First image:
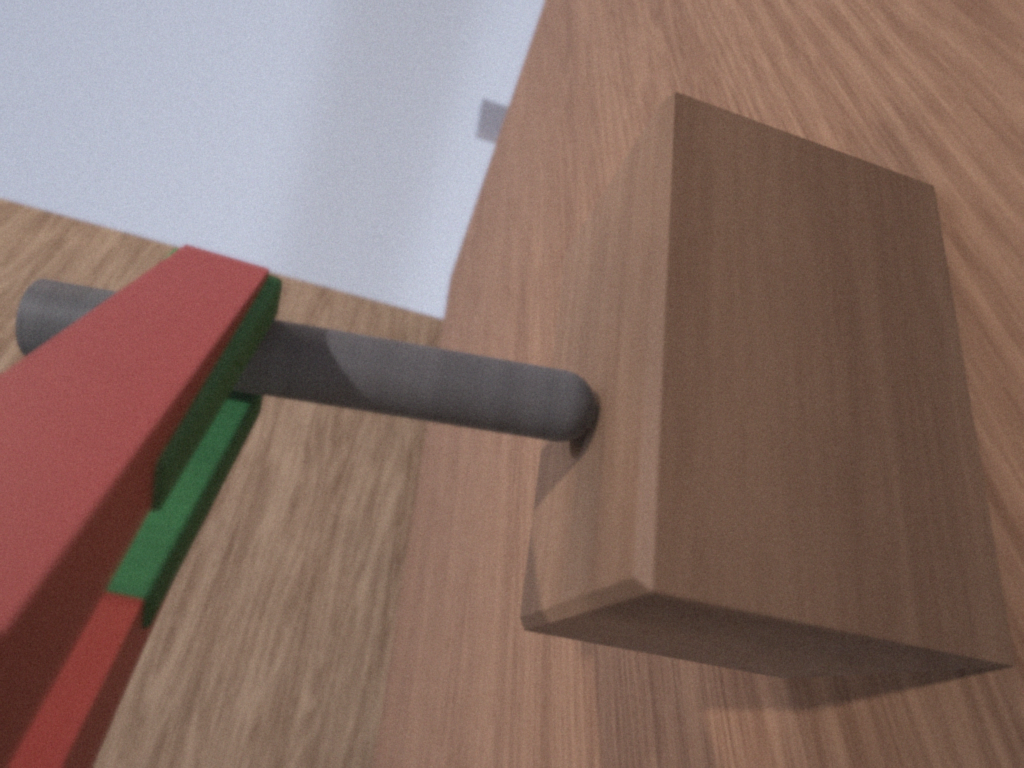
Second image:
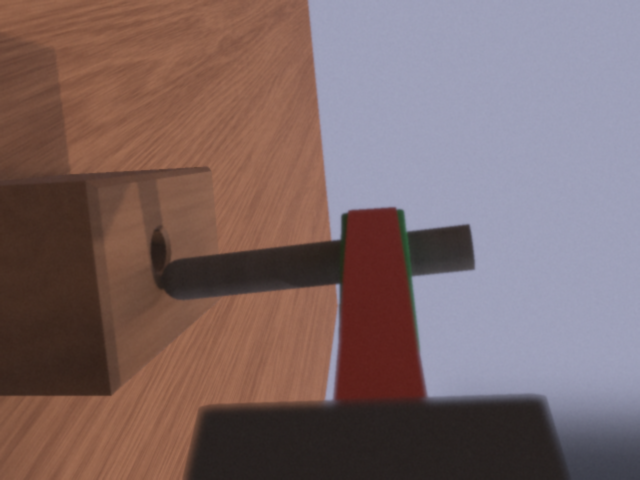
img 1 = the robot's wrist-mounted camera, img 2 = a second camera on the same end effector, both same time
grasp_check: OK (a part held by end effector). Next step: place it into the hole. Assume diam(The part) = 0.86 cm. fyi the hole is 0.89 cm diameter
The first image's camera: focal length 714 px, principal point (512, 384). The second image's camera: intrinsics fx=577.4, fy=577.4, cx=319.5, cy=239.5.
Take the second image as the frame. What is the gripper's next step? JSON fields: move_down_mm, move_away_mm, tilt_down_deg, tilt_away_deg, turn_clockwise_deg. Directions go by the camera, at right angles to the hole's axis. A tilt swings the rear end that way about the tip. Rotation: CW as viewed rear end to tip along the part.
{"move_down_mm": -6.3, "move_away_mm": -0.4, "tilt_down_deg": 4, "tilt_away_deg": 4, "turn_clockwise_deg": 0}
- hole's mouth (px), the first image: (576, 423)
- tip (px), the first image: (593, 411)
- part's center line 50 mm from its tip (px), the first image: (153, 337)
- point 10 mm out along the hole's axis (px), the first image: (502, 405)
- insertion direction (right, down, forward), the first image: [0.95, 0.25, 0.20]
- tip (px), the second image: (163, 281)
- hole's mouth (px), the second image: (161, 250)
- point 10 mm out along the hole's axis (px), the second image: (208, 248)
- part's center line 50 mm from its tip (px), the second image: (407, 254)
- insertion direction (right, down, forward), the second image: [-0.99, 0.04, 0.14]
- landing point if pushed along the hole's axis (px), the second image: (162, 281)
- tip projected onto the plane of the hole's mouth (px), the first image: (595, 412)
